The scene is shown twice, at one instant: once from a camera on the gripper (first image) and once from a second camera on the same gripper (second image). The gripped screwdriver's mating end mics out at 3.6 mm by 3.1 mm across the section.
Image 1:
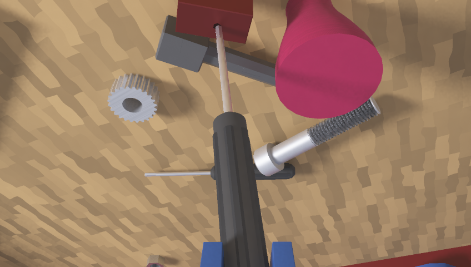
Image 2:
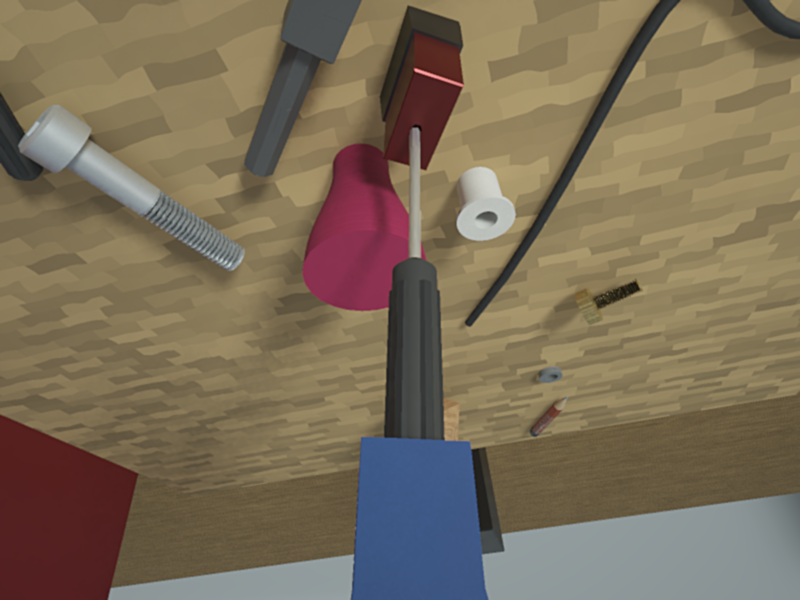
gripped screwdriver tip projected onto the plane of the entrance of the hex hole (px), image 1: (218, 27)
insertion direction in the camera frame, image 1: [0.01, -0.79, 0.62]
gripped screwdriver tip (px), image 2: (414, 131)
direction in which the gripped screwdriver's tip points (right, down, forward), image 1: [-0.10, -0.78, 0.62]
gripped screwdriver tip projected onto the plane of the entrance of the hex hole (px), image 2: (414, 130)
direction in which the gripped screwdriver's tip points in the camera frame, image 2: [0.02, -0.85, 0.53]
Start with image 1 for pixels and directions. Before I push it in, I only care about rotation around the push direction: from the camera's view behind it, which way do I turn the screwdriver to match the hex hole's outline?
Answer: Clockwise
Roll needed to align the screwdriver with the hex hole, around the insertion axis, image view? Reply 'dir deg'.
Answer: cw 13
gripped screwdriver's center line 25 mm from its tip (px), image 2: (414, 181)
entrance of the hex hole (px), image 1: (217, 26)
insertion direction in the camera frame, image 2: [0.02, -0.78, 0.63]
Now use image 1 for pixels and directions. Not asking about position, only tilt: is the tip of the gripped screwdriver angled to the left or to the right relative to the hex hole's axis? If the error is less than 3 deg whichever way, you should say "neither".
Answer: left
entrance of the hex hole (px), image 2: (416, 129)
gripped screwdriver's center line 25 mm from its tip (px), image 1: (222, 61)
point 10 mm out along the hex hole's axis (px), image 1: (216, 39)
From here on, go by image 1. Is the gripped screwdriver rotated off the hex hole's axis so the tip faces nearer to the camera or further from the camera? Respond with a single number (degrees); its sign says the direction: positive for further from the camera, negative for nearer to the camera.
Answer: 1
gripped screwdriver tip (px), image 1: (218, 27)
